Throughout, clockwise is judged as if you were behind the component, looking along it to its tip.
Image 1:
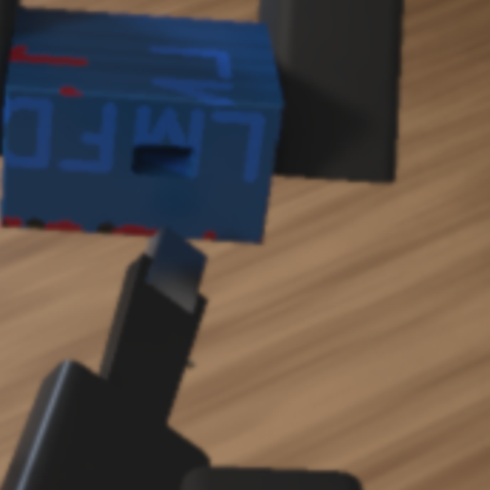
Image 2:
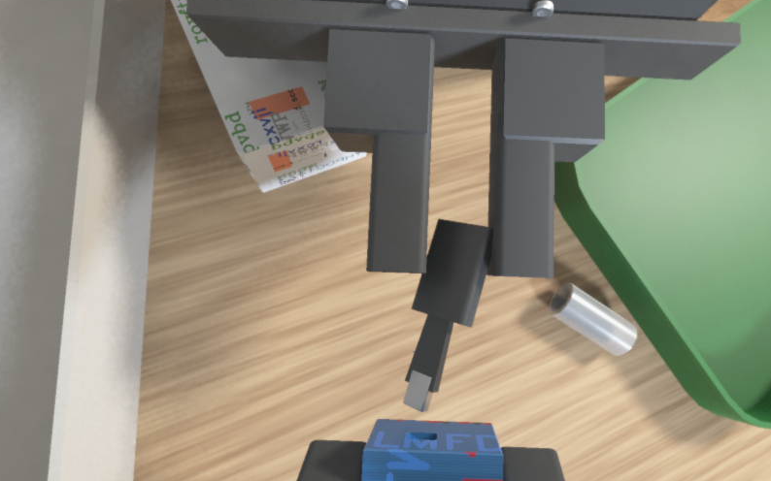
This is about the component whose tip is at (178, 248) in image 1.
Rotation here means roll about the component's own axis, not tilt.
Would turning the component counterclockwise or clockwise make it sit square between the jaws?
counterclockwise
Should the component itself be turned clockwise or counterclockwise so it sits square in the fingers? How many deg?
counterclockwise, 31°
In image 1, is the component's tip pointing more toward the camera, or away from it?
away
